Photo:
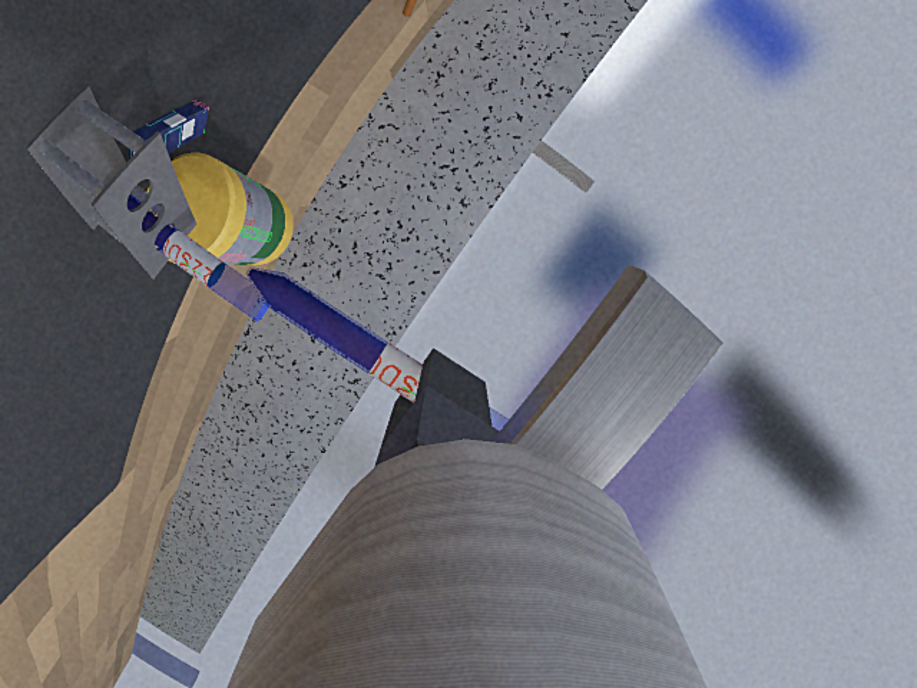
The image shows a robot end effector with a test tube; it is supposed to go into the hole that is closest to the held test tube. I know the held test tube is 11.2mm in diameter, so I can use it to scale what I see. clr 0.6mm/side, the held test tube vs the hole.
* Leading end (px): (248, 270)
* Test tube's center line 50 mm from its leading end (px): (384, 361)
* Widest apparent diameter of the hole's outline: 37 px
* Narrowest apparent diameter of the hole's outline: 19 px
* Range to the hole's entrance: 16.2 cm
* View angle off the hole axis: 56°
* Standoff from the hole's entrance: 49.3 mm
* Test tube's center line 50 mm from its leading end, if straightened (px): (384, 361)
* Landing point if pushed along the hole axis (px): (141, 193)
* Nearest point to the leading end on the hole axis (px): (247, 273)
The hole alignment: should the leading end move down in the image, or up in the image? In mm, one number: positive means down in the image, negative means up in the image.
0.8
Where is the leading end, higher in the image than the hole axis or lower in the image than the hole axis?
Higher
